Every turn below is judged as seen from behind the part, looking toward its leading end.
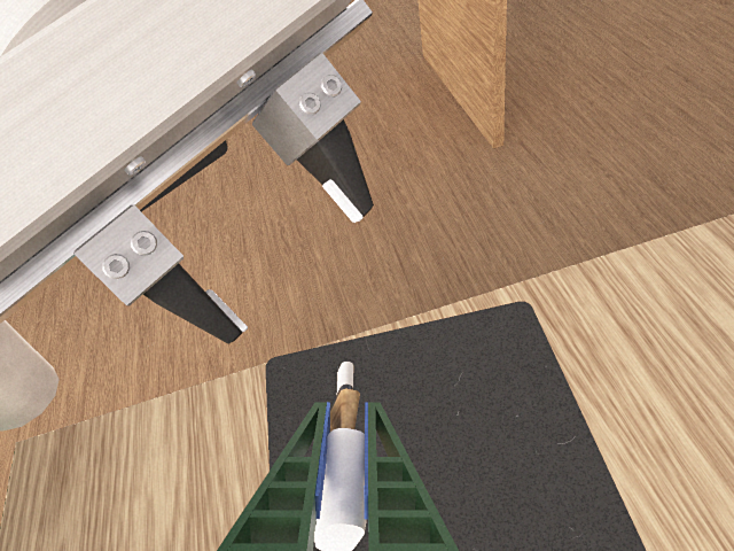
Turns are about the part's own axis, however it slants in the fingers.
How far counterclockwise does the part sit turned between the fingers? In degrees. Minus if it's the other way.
-19
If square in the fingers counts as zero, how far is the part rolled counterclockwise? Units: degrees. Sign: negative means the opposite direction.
-19
